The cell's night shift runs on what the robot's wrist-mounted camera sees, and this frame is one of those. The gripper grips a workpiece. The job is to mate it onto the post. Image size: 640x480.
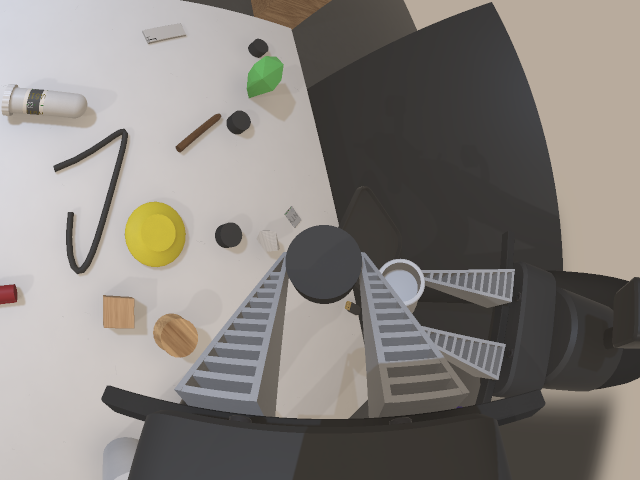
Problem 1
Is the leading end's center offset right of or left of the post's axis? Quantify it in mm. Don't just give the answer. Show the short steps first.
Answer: Leading end at [324, 270], post at [400, 281]
Gap along the axis ≈ 14.4 mm
Pushed straight on, it lands at [328, 280]
Its miss has a component of 72.1 px left
Scale that way ≈ 2.19 px/mm
Offset = 72.1 / 2.19 = 32.9 mm
Answer: Left, 32.9 mm
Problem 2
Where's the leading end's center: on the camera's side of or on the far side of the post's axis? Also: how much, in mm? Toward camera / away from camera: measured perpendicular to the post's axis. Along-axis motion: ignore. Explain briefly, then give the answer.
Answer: Leading end at [324, 270], post at [400, 281]
Gap along the axis ≈ 14.4 mm
Pushed straight on, it lands at [328, 280]
Its miss has a component of 6.7 px away from the camera
Scale that way ≈ 2.09 px/mm
Offset = 6.7 / 2.09 = 3.2 mm
Answer: Far side, 3.2 mm
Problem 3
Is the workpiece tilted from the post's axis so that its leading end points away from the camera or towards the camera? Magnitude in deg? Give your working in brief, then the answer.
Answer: Leading end at [324, 270]
10 mm back along its center line: [323, 264]
If it were straight, that would be at [320, 262]
The difference has a component of 2.5 px towards the camera
At about 2.43 px/mm, that's 2.5 / 2.43 = 1.0 mm
Its rear end leans asin(1.0 / 10) = 6° that way, so its leading end points away from the camera
Answer: Away, 6°
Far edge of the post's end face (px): [398, 259]
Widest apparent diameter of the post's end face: 47 px
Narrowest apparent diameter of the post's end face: 46 px
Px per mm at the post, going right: 2.2
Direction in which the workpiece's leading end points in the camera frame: [0.02, 0.33, 0.94]
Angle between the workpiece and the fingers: 54°
